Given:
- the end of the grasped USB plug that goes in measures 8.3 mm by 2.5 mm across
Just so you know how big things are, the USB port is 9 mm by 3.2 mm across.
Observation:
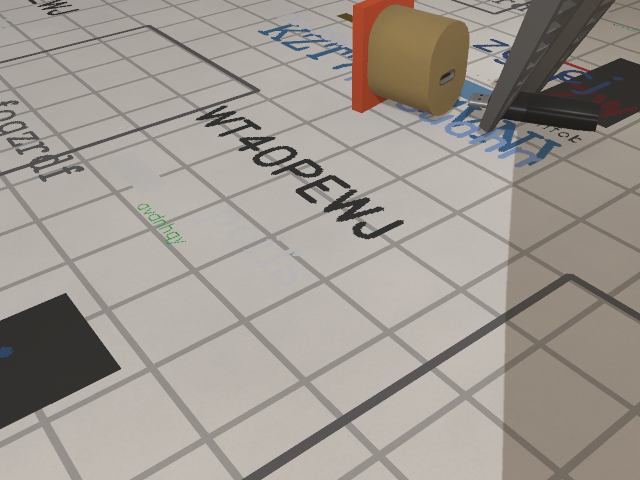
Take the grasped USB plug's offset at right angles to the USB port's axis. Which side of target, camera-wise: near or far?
Far.
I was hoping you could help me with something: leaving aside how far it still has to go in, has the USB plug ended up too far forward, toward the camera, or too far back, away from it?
back
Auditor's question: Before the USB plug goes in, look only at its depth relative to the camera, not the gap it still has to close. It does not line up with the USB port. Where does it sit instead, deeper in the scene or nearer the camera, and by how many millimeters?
Deeper in the scene, 7.0 mm
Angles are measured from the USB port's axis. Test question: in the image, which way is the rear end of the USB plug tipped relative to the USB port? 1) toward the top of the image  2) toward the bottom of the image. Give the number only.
1
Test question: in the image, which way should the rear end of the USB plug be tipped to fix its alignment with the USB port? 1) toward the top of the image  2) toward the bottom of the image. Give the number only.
2
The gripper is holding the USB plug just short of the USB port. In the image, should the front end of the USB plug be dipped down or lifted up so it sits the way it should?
up
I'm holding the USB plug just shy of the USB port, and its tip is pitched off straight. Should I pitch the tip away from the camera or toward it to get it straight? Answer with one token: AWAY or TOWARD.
AWAY
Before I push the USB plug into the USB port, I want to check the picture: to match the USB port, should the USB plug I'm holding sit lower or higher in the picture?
higher
